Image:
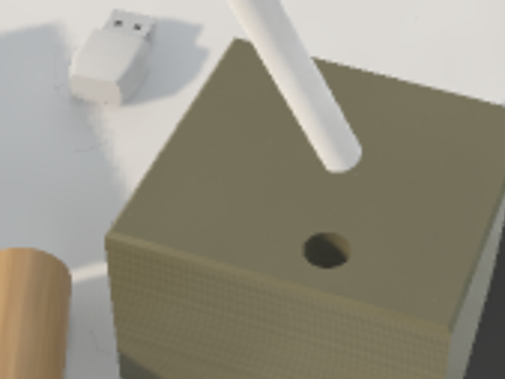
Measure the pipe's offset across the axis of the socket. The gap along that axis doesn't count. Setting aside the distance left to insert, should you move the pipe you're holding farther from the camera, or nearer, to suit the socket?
Farther
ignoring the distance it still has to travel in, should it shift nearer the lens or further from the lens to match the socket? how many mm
further from the lens, 5.6 mm
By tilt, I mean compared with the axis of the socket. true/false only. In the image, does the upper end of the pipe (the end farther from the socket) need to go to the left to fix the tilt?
false
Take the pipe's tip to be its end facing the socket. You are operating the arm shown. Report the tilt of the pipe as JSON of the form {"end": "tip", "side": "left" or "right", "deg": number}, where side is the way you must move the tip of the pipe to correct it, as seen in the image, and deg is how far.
{"end": "tip", "side": "left", "deg": 21}
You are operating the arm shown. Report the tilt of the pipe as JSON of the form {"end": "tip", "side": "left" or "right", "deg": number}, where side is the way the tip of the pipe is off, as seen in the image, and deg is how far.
{"end": "tip", "side": "right", "deg": 21}
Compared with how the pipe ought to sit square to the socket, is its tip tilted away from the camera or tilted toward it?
Away from the camera
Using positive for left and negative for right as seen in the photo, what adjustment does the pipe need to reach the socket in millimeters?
+2.0 mm
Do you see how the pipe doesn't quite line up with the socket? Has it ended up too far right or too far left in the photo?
It's ended up too far right.
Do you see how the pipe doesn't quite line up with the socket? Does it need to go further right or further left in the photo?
It needs to go further left.
